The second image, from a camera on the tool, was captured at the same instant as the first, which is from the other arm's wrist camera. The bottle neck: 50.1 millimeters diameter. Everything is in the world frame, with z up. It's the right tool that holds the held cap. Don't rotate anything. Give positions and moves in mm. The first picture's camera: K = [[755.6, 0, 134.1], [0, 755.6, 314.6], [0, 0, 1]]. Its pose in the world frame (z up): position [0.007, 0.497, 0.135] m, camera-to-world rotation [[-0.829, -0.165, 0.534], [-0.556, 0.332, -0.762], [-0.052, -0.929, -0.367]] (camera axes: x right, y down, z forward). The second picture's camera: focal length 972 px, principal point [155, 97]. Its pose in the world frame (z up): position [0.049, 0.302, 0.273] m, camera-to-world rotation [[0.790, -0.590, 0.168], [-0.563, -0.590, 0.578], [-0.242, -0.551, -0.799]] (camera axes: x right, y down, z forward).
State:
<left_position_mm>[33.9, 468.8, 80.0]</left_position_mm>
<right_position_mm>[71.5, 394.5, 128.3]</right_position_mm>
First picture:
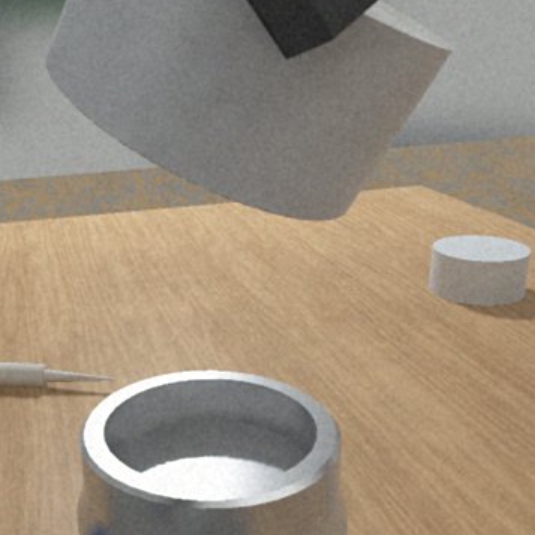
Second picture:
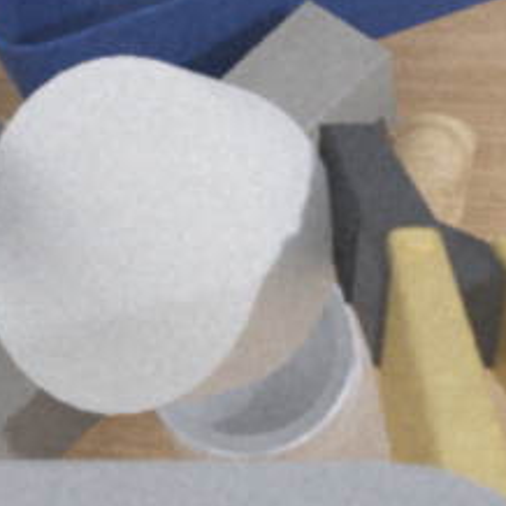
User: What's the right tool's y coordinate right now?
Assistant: 394.5 mm
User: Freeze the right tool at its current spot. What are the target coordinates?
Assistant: [71.5, 394.5, 128.3]
